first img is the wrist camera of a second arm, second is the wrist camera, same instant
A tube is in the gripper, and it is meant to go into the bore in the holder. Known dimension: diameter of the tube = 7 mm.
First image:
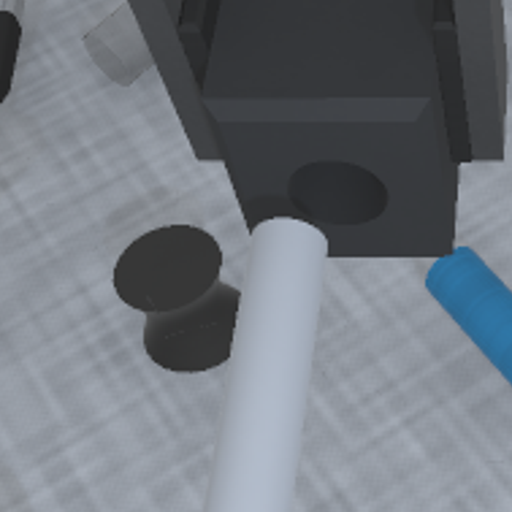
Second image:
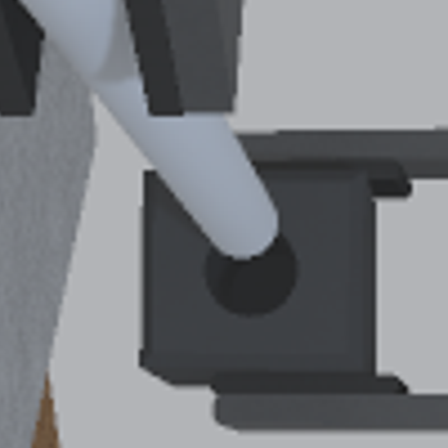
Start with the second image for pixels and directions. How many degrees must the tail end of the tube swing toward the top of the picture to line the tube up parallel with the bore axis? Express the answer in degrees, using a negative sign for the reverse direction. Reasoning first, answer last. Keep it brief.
Leading end at (242, 222)
50 mm back along its center line: (167, 110)
If it were straight, that would be at (162, 112)
The difference has a component of 2.3 px toward the top of the picture
At about 13.31 px/mm, that's 2.3 / 13.31 = 0.2 mm
Its tail end leans asin(0.2 / 50) = 0° that way
Final answer: 0

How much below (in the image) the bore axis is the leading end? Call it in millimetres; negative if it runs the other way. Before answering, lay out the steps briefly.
Leading end at (242, 222), bore at (251, 270)
Gap along the axis ≈ 5.3 mm
Pushed straight in, it lands at (248, 231)
Its miss has a component of 39.0 px toward the top of the picture
Scale that way ≈ 9.91 px/mm
Offset = 39.0 / 9.91 = 3.9 mm
Final answer: -3.9

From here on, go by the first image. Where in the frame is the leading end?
(289, 242)

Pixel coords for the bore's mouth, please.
(337, 194)

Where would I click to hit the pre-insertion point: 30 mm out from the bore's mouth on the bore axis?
(300, 483)

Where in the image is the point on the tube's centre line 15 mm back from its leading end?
(267, 382)

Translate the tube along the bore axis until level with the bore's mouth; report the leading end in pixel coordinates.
(296, 196)
